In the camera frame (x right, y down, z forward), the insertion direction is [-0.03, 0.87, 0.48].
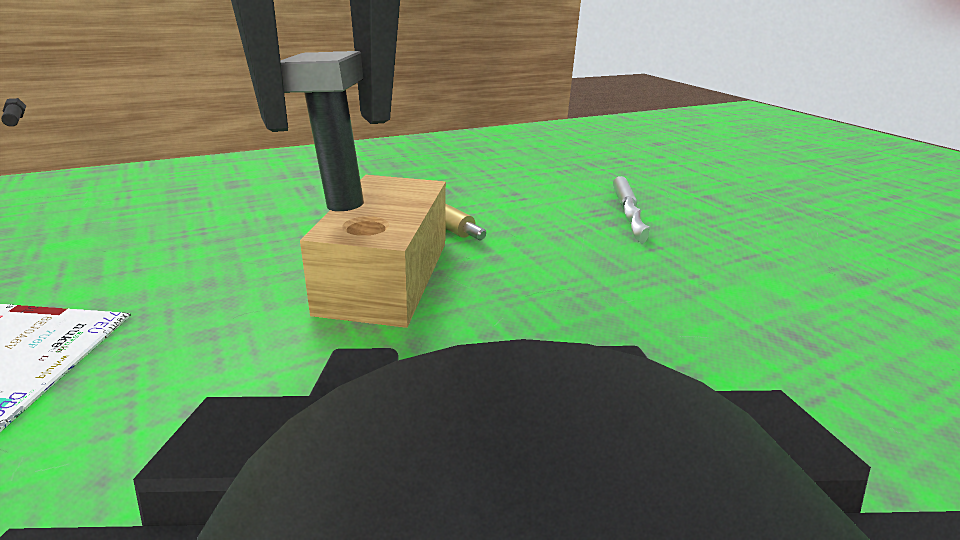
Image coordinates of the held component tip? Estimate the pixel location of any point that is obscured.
[345, 204]
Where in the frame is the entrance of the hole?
[365, 225]
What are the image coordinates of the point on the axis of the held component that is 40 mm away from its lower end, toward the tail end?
[322, 78]
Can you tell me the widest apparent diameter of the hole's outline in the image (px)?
39 px
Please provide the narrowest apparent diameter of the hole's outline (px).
16 px
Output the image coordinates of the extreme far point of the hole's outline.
[365, 217]
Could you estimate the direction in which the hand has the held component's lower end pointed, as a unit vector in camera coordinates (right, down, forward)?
[0.05, 0.87, 0.48]
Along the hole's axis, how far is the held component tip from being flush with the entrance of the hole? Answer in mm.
9 mm
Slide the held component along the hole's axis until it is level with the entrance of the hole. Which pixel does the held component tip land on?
[347, 228]
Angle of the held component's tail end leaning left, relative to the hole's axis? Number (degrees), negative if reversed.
5
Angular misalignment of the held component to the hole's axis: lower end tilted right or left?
right
